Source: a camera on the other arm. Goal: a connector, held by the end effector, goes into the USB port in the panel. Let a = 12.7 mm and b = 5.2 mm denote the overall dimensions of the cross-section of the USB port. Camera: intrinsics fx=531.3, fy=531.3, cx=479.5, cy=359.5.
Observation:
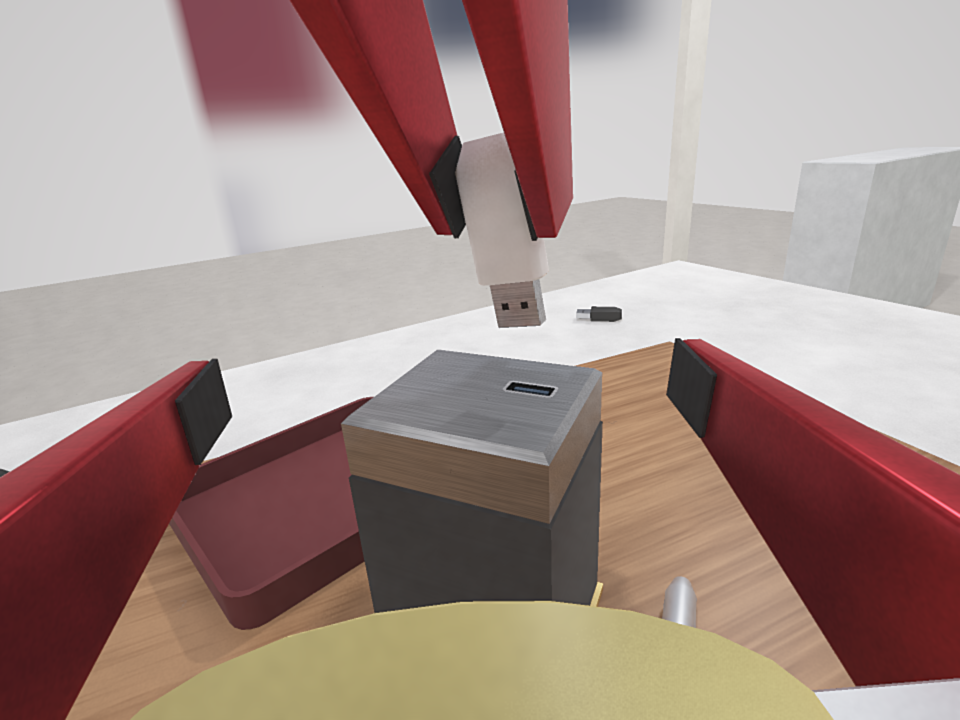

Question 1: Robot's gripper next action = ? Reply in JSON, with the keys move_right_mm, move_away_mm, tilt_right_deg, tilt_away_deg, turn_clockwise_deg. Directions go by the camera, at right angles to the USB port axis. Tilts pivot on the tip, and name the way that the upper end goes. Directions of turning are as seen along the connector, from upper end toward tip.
{"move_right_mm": 1.6, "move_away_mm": -0.1, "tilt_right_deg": 8, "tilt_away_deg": -3, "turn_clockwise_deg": -1}
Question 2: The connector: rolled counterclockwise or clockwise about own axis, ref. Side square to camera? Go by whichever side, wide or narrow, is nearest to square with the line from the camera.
clockwise
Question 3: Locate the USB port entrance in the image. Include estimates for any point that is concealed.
[530, 389]
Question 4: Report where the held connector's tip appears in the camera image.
[522, 324]
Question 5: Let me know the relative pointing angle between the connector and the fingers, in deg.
30°
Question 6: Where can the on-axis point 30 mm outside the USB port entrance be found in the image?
[527, 280]
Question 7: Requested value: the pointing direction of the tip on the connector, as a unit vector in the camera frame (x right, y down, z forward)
[0.20, 0.92, 0.33]
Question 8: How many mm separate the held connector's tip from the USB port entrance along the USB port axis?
18.5 mm
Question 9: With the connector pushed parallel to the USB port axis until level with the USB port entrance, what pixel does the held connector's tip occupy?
[524, 389]
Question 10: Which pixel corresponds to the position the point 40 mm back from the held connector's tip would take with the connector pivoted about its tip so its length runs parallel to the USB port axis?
[516, 158]
